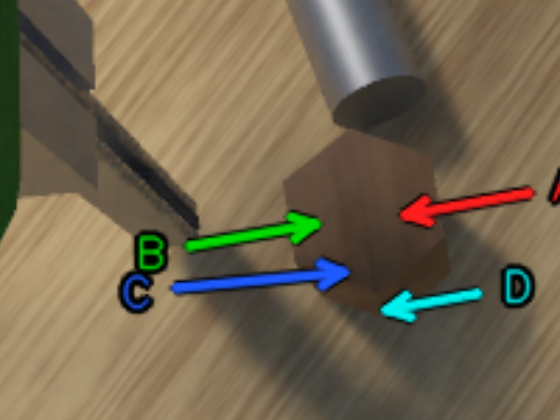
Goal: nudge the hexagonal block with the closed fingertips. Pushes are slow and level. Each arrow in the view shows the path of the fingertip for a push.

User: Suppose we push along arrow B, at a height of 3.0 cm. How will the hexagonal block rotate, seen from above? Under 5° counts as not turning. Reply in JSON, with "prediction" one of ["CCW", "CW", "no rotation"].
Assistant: {"prediction": "no rotation"}
